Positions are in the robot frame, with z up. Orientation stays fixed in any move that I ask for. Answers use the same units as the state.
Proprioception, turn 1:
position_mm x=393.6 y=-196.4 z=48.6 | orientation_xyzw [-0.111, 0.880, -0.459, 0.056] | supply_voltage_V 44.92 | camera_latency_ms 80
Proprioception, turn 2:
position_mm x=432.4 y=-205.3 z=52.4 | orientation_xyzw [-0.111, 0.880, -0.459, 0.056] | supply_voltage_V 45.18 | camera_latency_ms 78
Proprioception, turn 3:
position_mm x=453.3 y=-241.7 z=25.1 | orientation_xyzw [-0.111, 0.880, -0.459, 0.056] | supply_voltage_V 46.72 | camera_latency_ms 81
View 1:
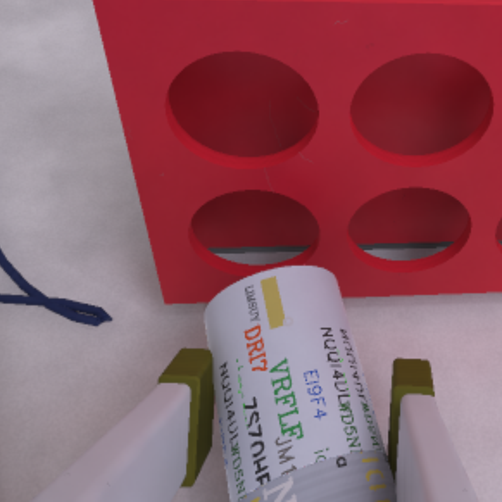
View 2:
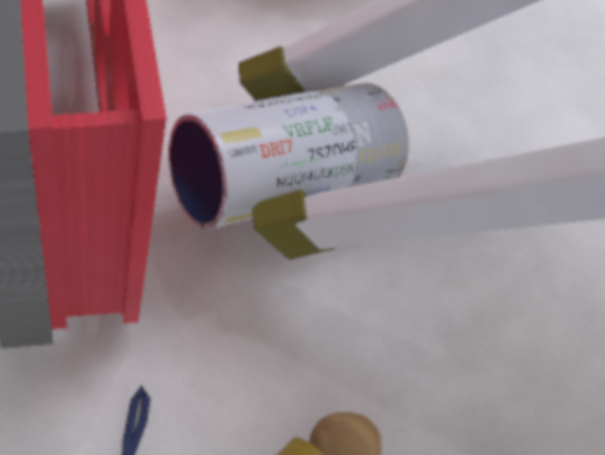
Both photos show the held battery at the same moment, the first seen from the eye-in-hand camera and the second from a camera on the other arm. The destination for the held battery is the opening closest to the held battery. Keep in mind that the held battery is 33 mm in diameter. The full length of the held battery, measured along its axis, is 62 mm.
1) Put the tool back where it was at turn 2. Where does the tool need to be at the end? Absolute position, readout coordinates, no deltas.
x=432.4 y=-205.3 z=52.4

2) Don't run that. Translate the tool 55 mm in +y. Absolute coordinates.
x=453.3 y=-186.7 z=25.1
